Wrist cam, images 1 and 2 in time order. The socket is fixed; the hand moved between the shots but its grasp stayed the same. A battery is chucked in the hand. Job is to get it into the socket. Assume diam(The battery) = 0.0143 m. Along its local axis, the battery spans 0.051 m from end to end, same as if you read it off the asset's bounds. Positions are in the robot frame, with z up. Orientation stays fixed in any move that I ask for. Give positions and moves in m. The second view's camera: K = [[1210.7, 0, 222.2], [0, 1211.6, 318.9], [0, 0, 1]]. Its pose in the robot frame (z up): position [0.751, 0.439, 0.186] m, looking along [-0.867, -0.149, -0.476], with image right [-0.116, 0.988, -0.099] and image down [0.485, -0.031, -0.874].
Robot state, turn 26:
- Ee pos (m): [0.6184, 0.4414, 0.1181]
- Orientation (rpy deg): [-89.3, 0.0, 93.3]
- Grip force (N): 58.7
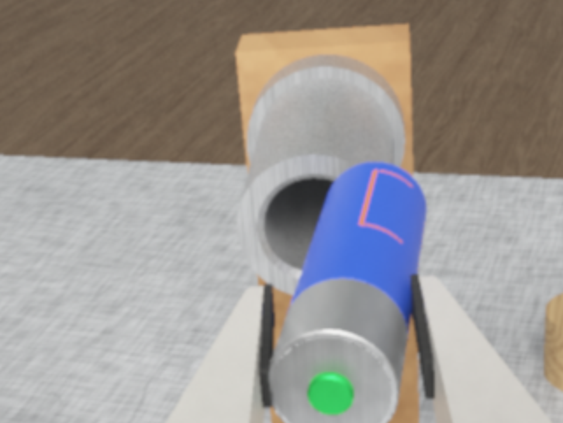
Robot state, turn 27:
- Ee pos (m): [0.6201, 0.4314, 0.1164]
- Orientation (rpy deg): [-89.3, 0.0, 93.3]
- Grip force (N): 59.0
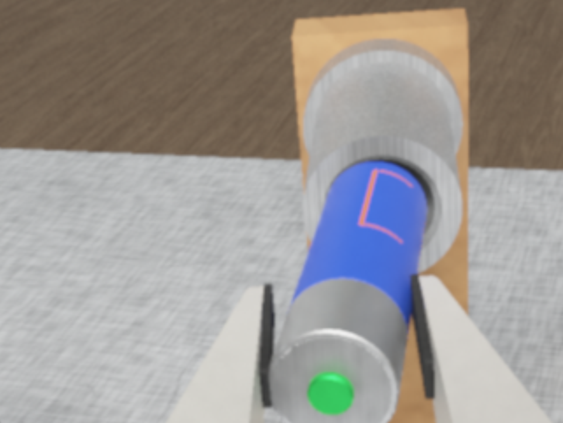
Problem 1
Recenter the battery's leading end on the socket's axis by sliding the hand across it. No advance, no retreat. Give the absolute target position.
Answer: [0.6201, 0.4320, 0.1122]

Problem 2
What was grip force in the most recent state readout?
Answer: 59.0 N

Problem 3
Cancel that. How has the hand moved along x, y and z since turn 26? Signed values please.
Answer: [0.0017, -0.0100, -0.0017]
